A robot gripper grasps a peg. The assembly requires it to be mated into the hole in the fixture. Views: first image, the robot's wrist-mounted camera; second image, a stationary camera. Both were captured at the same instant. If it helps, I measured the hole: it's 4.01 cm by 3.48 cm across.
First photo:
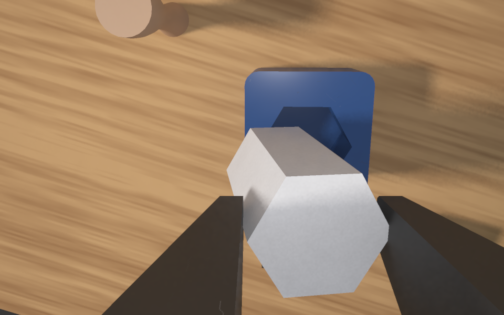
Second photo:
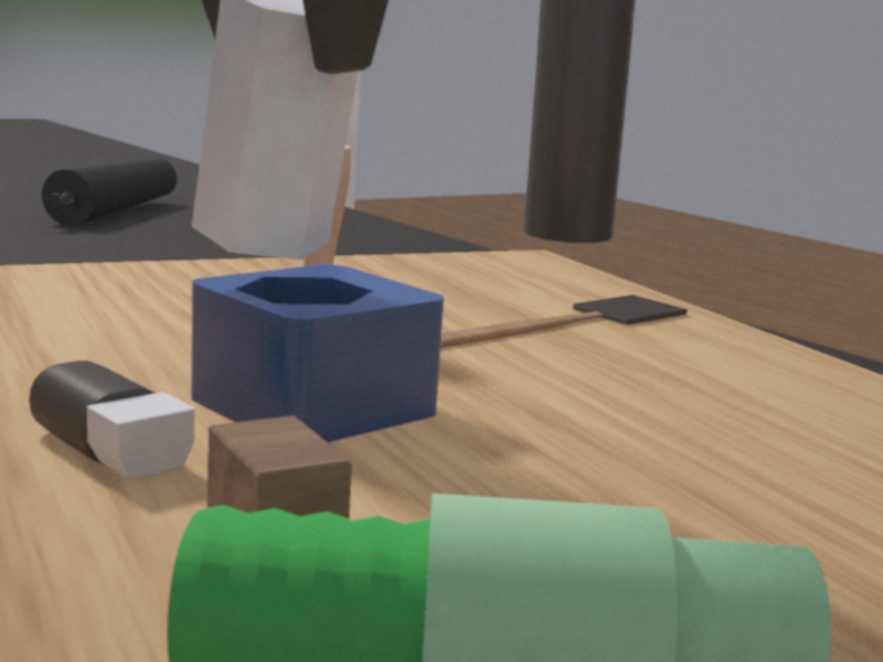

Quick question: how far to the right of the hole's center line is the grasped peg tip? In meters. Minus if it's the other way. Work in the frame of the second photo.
-0.0129

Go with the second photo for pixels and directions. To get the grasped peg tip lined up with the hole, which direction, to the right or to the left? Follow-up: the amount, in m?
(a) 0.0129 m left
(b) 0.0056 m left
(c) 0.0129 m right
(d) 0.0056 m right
c

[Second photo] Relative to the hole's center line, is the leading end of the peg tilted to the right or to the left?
left

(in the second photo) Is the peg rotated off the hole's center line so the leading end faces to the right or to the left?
left

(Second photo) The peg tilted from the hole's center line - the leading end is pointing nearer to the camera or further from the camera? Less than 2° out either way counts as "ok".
further

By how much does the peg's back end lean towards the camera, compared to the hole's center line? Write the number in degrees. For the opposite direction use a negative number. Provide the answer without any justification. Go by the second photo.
9

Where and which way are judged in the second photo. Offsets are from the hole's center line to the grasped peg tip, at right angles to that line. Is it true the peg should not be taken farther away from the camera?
Yes

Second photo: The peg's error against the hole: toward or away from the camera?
Away
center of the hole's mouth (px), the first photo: (305, 146)
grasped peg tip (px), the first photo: (274, 168)
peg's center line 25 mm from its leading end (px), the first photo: (287, 187)
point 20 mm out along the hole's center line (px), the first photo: (308, 158)
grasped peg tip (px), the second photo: (261, 234)
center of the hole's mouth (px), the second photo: (304, 290)
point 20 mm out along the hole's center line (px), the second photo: (307, 220)
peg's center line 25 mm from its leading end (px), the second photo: (273, 151)
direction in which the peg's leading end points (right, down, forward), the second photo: [-0.20, 0.90, 0.38]
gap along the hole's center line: 0.0141 m
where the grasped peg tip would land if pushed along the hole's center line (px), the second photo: (259, 282)
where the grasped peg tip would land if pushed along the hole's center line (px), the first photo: (274, 159)

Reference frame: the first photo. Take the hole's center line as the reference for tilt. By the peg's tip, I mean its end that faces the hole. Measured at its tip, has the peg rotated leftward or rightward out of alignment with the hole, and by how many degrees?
Leftward, 11°

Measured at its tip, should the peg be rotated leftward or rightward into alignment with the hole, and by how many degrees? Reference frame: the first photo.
Rightward, 11°
